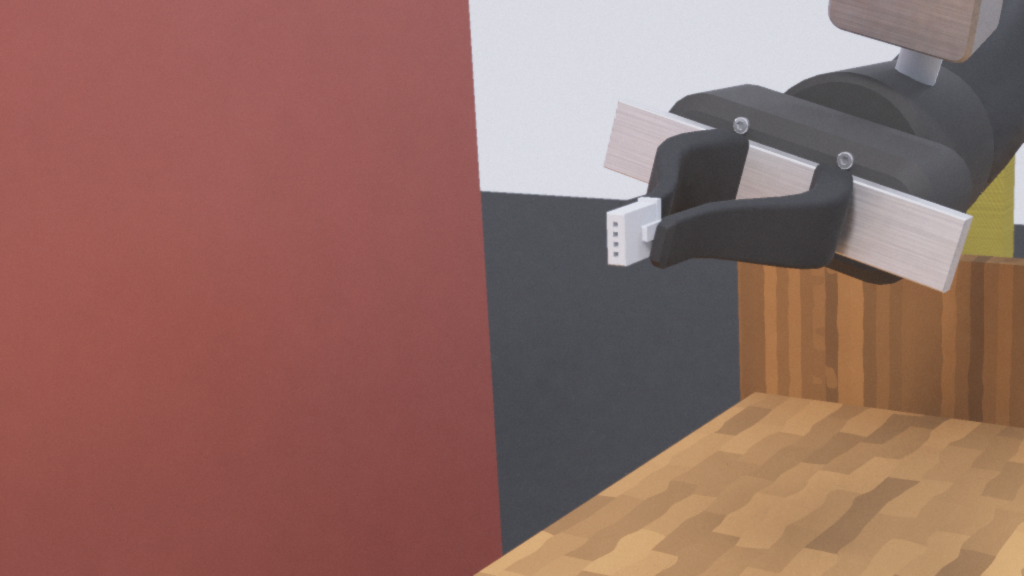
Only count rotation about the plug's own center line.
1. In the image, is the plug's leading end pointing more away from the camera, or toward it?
Toward

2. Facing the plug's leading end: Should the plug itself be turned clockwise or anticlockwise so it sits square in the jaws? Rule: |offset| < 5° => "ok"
Clockwise

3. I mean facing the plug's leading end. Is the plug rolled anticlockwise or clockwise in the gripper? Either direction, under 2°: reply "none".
Anticlockwise
